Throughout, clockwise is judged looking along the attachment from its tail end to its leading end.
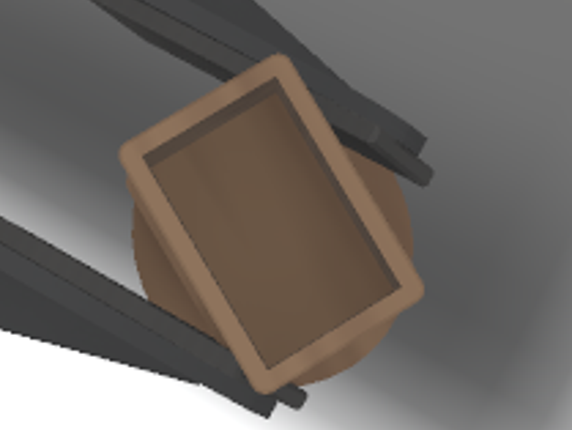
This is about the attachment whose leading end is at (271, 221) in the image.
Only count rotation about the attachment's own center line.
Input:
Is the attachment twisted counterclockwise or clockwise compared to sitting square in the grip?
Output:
counterclockwise
